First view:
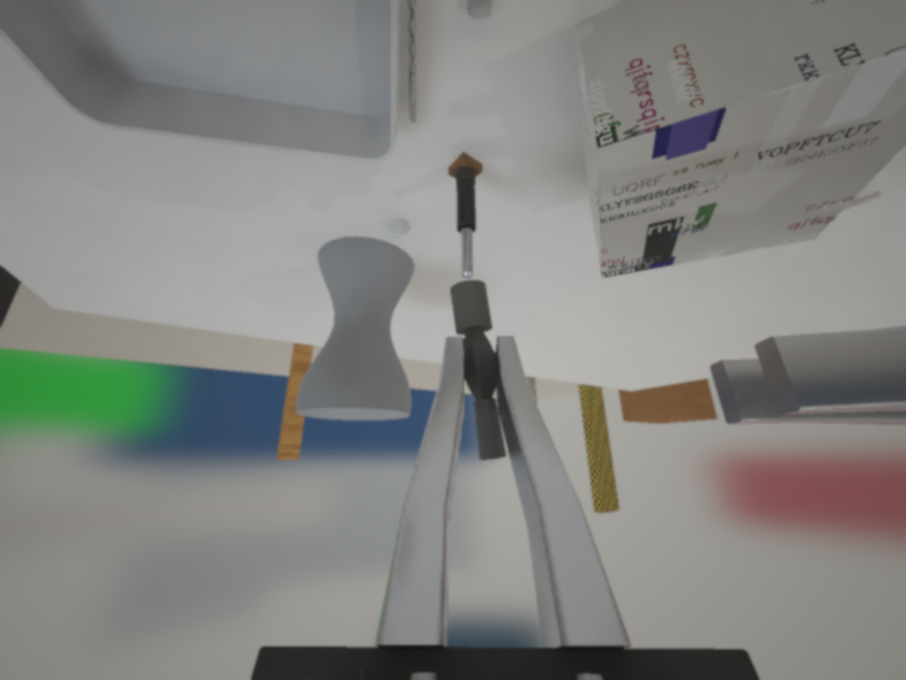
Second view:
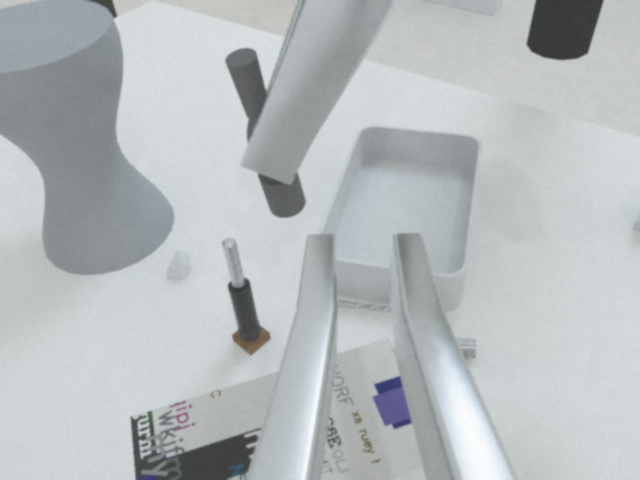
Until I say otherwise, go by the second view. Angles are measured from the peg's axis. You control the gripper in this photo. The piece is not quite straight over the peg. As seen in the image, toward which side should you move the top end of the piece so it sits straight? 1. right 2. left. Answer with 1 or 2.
1

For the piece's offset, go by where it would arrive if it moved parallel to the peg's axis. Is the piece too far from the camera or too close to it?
Too close to the camera, by 7.4 mm.

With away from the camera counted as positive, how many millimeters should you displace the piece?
7.4 mm

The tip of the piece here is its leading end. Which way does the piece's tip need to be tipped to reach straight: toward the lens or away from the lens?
Toward the lens, by 5°.

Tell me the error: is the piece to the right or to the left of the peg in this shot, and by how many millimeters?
To the right, 30.3 millimeters

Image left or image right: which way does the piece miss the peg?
Image right
